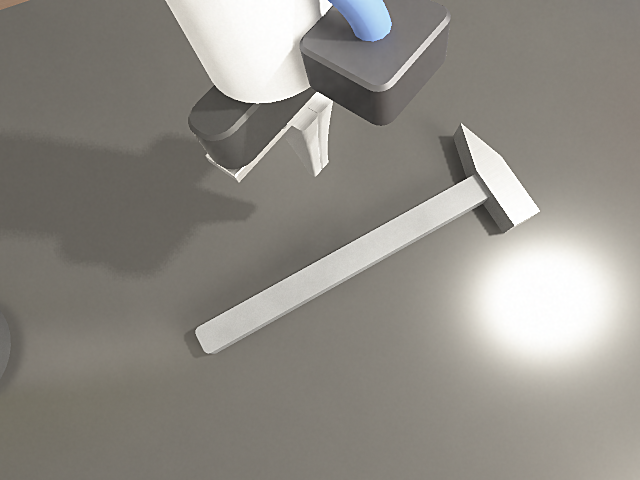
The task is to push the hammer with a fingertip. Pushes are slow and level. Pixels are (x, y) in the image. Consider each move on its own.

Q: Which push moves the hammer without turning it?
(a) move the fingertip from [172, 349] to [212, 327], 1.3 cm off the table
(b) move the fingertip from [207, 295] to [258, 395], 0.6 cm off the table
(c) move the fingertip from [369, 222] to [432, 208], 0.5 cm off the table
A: (a)
